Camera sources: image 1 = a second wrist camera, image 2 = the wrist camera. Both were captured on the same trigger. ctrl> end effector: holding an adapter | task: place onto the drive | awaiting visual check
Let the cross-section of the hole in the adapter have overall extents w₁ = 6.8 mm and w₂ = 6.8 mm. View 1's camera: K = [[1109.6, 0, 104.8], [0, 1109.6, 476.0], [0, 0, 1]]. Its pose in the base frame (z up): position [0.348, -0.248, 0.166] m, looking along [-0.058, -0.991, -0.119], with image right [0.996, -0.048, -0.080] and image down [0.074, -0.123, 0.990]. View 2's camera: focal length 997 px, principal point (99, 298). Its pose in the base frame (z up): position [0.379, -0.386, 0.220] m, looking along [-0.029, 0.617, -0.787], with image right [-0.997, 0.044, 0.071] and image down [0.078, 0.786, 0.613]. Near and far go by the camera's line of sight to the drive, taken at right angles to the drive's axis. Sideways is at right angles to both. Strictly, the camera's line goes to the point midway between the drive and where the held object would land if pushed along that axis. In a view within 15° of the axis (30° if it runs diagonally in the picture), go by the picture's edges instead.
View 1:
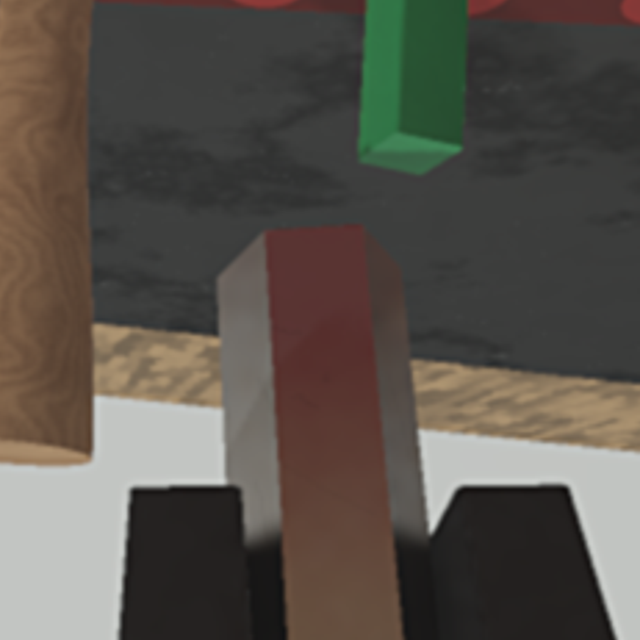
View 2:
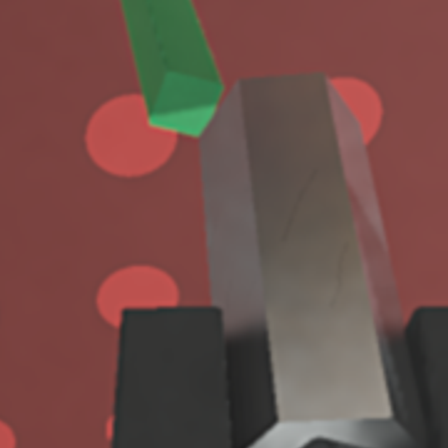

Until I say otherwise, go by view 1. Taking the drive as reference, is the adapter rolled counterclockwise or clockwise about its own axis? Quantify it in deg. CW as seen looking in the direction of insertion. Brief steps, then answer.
Across its leading end, its midline runs from (239, 252) to (372, 286)
Matched to the drive, that would run from (235, 257) to (377, 282)
So it's rolled about 7° clockwise
Final answer: clockwise, 7°

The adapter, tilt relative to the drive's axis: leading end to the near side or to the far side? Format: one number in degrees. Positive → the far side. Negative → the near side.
+14

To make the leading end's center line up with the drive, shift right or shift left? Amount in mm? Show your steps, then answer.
Leading end at (308, 269), drive at (409, 154)
Gap along the axis ≈ 9.8 mm
Pushed straight on, it lands at (314, 159)
Its miss has a component of 94.1 px left
Scale that way ≈ 12.13 px/mm
Offset = 94.1 / 12.13 = 7.8 mm
Final answer: right, 7.8 mm

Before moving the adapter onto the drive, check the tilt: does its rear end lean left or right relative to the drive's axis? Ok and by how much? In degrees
right, 7°
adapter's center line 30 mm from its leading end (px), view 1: (333, 616)
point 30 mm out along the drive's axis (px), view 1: (391, 512)
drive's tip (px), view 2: (186, 104)
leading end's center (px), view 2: (278, 127)
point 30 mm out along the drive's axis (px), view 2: (237, 275)
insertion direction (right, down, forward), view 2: [-0.07, -0.61, 0.79]
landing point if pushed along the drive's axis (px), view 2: (258, 82)

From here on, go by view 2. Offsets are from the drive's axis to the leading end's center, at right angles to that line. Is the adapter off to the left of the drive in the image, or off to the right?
It's off to the right.

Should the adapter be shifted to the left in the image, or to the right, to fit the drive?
It should be shifted to the left.
